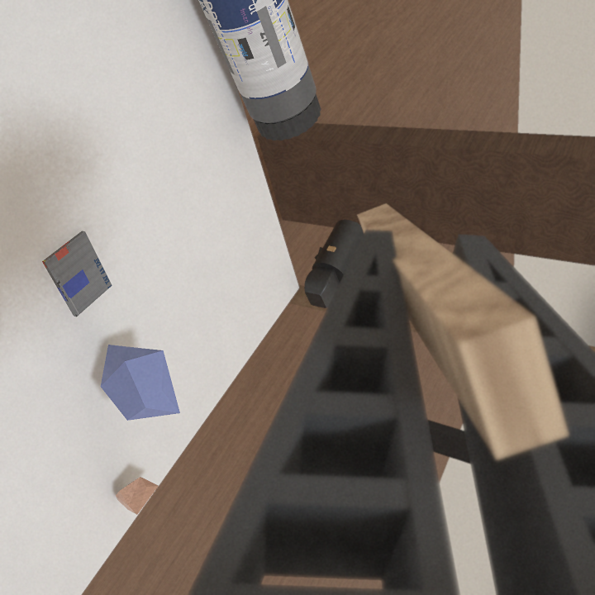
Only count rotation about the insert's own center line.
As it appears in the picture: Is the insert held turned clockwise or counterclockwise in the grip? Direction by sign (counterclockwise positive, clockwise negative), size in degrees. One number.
24
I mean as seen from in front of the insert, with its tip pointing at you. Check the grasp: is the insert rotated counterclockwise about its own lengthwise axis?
No
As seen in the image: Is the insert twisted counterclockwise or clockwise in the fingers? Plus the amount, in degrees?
Counterclockwise, 24 degrees
